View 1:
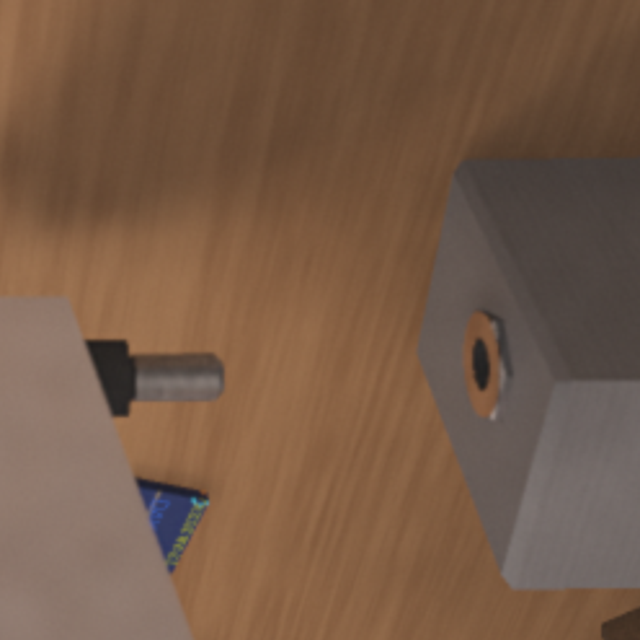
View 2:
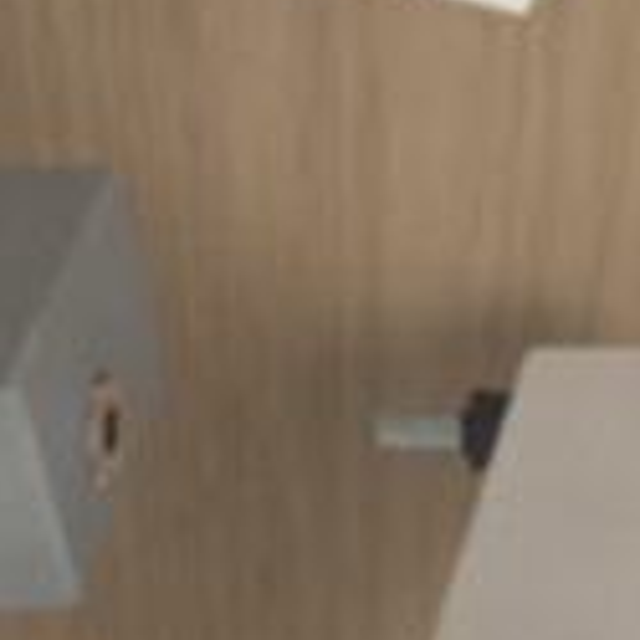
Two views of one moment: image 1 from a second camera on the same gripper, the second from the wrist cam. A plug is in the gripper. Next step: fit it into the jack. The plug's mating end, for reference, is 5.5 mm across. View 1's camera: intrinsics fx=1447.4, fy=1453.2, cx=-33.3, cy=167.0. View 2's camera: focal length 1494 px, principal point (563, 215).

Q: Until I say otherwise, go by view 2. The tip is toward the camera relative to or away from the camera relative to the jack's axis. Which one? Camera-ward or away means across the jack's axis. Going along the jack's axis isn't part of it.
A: Toward

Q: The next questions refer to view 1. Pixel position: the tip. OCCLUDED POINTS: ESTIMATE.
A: (221, 376)

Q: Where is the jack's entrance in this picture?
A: (481, 364)

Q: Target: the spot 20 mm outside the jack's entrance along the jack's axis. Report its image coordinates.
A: (307, 366)

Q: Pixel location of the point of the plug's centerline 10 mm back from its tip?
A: (135, 377)

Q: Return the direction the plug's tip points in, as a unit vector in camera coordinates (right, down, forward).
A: [1.00, -0.01, 0.01]

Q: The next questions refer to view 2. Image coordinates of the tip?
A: (372, 428)

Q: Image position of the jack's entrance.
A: (110, 428)

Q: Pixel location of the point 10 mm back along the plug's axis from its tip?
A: (461, 429)

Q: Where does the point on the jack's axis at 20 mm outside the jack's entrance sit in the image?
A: (285, 428)

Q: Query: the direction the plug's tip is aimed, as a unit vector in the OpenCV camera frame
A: [-1.00, -0.02, 0.02]

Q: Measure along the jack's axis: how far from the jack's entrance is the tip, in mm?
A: 30 mm

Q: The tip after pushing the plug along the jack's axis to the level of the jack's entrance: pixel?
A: (107, 429)

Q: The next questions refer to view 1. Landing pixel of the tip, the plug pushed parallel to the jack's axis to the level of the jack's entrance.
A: (482, 373)
